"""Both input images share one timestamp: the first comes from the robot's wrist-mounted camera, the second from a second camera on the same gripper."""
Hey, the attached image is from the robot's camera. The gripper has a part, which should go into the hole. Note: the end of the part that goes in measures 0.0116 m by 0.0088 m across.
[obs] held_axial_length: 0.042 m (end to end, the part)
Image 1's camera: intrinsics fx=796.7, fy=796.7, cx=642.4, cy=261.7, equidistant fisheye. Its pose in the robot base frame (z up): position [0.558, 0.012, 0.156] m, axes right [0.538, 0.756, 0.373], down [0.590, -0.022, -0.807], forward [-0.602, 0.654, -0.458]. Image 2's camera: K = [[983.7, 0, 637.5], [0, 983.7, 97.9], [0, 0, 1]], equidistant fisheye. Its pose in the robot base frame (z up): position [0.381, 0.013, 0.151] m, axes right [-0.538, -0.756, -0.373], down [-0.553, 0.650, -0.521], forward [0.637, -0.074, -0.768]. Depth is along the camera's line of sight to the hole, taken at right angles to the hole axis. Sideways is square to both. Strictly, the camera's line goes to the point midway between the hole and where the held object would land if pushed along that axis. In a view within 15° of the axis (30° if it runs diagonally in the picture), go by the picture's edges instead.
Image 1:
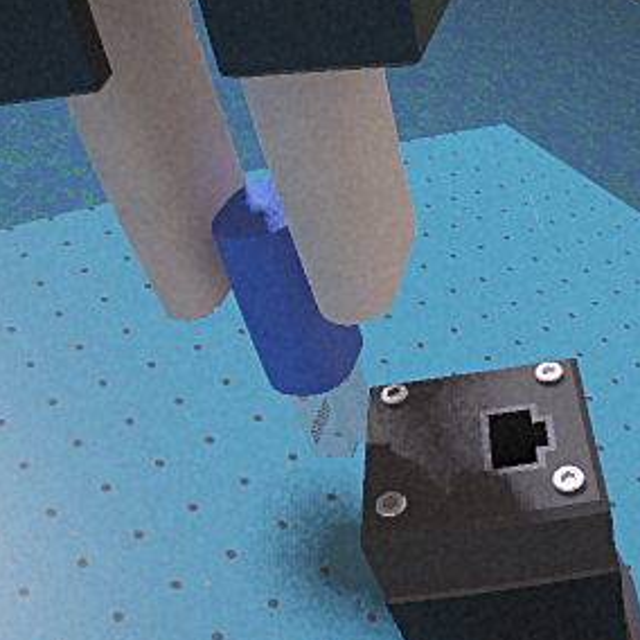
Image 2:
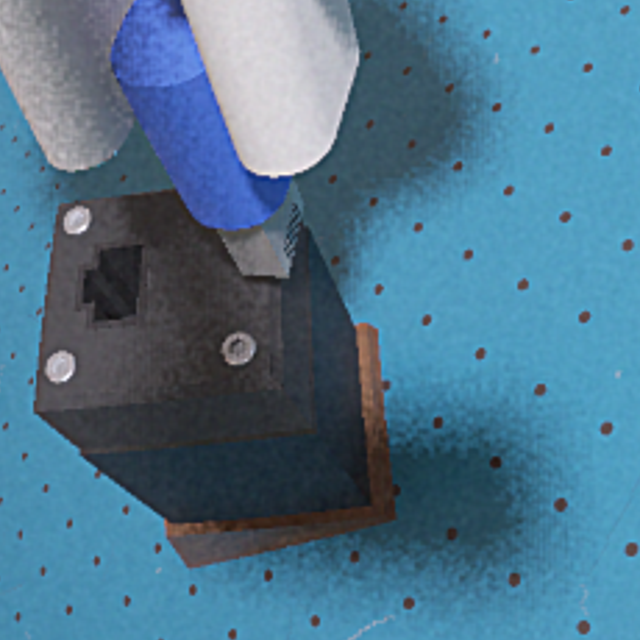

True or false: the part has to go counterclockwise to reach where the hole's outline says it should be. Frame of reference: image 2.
True.
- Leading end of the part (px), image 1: (343, 431)
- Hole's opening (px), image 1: (511, 438)
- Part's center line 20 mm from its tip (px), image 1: (307, 334)
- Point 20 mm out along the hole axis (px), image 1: (493, 345)
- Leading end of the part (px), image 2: (274, 239)
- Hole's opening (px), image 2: (117, 282)
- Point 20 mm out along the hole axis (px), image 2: (60, 207)
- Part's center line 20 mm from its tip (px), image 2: (230, 152)
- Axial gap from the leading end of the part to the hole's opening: 6.5 mm
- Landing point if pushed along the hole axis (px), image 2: (286, 263)
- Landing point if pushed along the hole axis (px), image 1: (354, 458)
